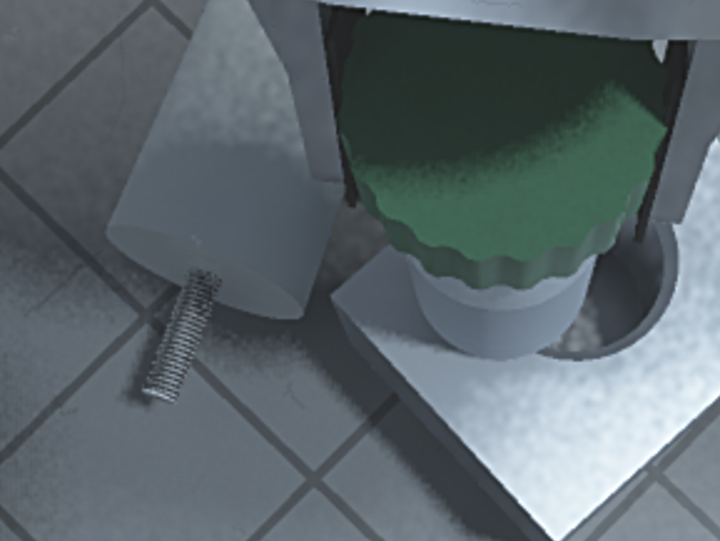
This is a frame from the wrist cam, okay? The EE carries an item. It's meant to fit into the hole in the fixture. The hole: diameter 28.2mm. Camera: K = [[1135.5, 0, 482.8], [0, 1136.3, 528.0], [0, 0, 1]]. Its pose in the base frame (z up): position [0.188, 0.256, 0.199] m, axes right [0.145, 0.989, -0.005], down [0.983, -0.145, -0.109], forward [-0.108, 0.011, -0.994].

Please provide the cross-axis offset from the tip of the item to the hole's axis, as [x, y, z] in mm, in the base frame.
[-1.0, 11.8, 0.0]

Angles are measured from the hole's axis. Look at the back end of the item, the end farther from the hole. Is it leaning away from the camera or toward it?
Toward it

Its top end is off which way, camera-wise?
Toward the camera.

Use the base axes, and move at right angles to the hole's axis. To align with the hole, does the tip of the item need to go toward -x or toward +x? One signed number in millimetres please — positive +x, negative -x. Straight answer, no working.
-1.0

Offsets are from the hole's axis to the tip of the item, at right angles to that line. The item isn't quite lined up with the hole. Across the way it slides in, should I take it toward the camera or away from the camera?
away

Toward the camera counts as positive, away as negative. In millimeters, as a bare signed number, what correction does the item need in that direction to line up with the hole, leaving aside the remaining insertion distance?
-4.2

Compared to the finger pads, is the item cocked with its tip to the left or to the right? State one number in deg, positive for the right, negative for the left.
0

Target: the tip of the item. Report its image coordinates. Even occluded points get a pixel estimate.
(500, 275)

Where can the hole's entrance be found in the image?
(575, 259)

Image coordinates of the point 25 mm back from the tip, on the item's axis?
(501, 220)

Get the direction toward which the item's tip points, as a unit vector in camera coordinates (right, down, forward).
[0.01, 0.06, 1.00]

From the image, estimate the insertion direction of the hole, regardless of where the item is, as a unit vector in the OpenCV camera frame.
[0.00, 0.11, 0.99]

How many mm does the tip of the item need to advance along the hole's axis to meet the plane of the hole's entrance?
0.7 mm

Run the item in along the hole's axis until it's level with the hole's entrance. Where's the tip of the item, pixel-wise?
(500, 276)
